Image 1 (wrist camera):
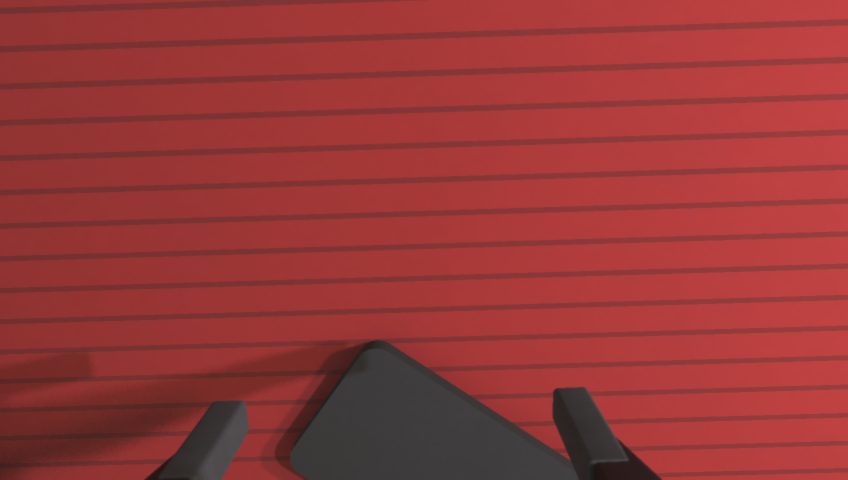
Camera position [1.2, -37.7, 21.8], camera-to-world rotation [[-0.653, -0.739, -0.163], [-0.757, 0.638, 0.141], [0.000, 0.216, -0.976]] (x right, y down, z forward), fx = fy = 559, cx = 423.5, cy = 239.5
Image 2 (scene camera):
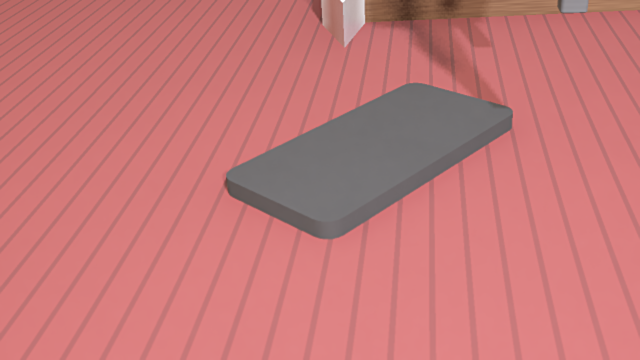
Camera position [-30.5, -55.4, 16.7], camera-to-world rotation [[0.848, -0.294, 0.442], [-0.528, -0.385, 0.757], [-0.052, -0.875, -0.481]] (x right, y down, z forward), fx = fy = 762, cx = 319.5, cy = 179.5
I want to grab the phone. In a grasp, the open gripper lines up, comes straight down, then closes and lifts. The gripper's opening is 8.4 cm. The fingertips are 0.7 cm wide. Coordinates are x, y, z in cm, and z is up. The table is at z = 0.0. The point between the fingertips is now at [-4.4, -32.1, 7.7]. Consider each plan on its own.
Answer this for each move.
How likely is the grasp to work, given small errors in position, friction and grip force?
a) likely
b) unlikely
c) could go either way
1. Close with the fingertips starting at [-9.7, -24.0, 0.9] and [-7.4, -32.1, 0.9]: c
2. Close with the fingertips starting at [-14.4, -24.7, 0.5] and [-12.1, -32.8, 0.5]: a
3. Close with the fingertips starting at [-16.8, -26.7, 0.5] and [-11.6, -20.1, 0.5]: b
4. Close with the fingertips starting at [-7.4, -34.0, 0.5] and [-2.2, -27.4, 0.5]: b
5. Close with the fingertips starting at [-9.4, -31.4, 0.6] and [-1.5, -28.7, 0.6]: b
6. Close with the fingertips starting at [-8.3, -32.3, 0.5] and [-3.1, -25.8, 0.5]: b
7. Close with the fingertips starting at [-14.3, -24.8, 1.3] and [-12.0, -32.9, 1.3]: b
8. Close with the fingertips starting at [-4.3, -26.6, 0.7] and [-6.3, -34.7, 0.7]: b
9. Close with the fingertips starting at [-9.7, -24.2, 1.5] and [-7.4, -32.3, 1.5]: b
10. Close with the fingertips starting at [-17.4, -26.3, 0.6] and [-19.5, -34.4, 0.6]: b
